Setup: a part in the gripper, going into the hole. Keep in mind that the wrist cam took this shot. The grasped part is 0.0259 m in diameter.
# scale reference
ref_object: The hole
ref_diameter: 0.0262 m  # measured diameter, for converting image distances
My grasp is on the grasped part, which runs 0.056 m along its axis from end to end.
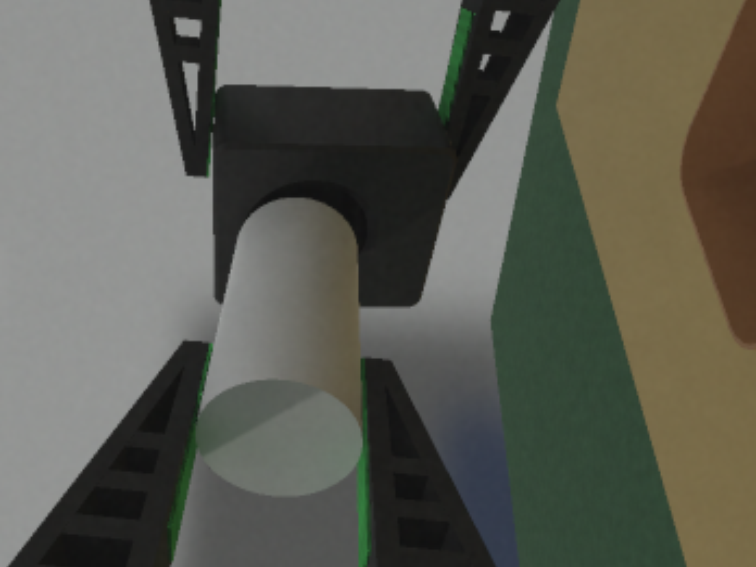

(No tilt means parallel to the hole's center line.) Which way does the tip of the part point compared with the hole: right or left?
Right

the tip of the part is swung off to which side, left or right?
right

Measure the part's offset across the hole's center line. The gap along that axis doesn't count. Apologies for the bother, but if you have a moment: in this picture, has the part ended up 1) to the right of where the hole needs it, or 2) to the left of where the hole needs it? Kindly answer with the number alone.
2

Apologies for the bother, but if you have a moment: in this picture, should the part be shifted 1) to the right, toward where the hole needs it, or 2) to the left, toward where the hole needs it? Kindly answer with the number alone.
1

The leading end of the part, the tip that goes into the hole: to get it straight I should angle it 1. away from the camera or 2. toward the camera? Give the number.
2

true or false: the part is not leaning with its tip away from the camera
false
